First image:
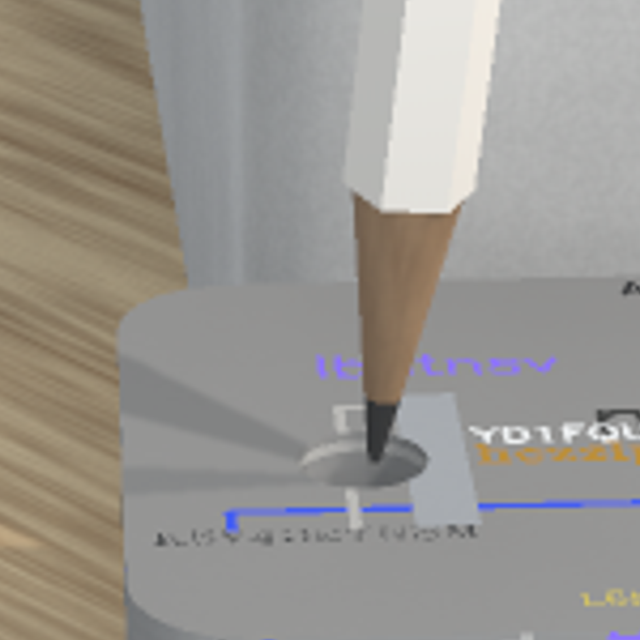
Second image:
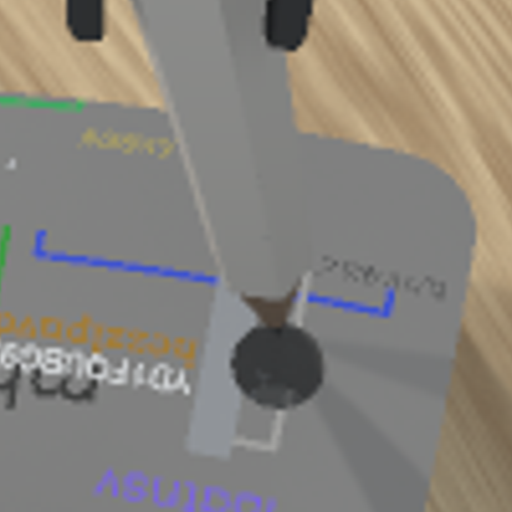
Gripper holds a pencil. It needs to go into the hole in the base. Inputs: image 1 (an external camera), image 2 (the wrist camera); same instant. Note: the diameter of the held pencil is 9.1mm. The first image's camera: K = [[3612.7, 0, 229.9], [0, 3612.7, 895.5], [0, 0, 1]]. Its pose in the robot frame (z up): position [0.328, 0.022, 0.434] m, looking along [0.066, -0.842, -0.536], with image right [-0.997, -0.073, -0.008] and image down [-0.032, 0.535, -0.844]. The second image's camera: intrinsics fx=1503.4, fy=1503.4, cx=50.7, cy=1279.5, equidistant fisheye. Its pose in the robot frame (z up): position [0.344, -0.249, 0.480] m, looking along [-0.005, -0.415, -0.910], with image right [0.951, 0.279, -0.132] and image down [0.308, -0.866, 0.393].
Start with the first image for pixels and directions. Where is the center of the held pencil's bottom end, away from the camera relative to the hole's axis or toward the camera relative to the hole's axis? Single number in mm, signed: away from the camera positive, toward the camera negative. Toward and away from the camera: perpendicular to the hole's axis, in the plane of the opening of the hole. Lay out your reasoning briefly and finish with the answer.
Lower end at (374, 460), hole at (362, 459)
Gap along the axis ≈ 1.5 mm
Pushed straight in, it lands at (374, 479)
Its miss has a component of 19.5 px toward the camera
Scale that way ≈ 6.03 px/mm
Offset = 19.5 / 6.03 = 3.2 mm
Final answer: -3.2
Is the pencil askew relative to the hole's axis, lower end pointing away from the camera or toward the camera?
away
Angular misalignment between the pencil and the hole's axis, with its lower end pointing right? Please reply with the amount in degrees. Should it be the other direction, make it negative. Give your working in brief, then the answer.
Lower end at (374, 460)
30 mm back along its center line: (423, 70)
If it were straight, that would be at (380, 55)
The difference has a component of 42.6 px right
At about 14.93 px/mm, that's 42.6 / 14.93 = 2.9 mm
Its top leans asin(2.9 / 30) = 6° that way, so its lower end points left
Final answer: -6
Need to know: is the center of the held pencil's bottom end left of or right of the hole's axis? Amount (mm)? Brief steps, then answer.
Lower end at (374, 460), hole at (362, 459)
Gap along the axis ≈ 1.5 mm
Pushed straight in, it lands at (374, 479)
Its miss has a component of 12.4 px right
Scale that way ≈ 13.83 px/mm
Offset = 12.4 / 13.83 = 0.9 mm
Final answer: 0.9 mm right
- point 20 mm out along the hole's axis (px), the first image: (365, 199)
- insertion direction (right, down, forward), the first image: [0.01, 0.84, 0.54]
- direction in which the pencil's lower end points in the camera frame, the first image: [-0.08, 0.79, 0.60]
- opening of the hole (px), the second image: (278, 365)
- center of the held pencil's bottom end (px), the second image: (277, 331)
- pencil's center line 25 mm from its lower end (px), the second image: (259, 244)
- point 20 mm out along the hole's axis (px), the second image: (280, 322)
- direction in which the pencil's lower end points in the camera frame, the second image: [0.20, -0.29, 0.93]
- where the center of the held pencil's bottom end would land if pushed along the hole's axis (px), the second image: (277, 335)
